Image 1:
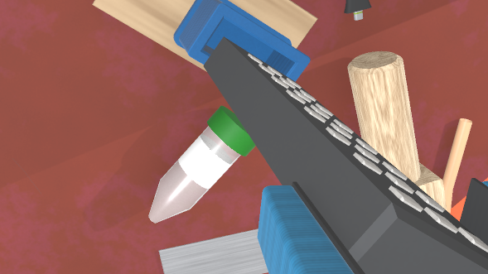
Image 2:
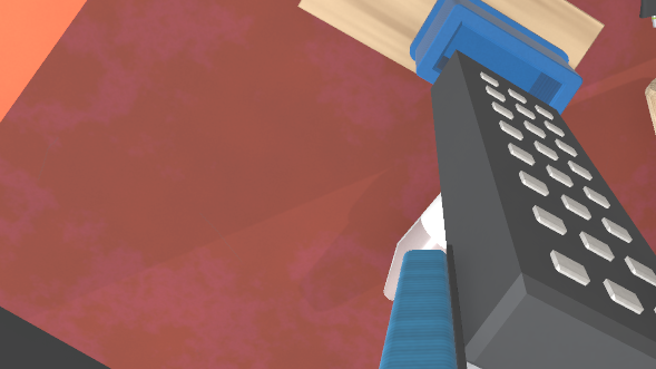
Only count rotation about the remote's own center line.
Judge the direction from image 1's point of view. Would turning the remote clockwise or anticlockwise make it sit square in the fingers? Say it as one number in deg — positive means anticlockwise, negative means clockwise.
+31.3

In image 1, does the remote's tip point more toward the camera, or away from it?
away

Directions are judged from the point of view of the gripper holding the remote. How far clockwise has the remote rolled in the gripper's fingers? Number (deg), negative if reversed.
+31.3

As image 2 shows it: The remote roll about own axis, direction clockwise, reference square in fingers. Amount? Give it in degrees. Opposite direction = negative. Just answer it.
+31.3

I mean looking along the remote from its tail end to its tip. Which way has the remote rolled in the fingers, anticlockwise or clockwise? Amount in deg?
clockwise, 31.3 degrees
